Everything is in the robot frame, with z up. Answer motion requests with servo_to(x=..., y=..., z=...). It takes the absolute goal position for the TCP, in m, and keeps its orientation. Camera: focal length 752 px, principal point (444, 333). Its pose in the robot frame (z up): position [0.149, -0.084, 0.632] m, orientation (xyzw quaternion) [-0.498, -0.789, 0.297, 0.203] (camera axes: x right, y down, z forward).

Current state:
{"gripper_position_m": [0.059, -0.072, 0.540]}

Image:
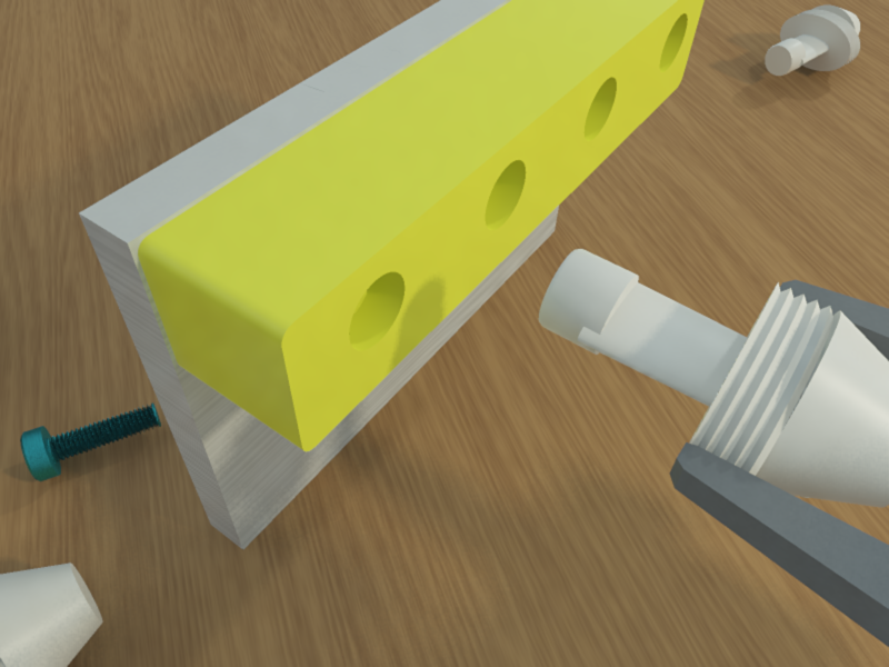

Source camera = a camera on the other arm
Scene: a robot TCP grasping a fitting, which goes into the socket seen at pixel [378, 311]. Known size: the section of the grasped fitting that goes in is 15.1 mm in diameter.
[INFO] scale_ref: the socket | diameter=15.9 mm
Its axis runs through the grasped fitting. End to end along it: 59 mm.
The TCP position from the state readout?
[0.059, -0.072, 0.540]
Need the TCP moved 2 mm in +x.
servo_to(x=0.061, y=-0.072, z=0.540)
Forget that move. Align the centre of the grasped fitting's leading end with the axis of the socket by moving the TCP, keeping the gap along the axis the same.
servo_to(x=0.077, y=-0.076, z=0.533)
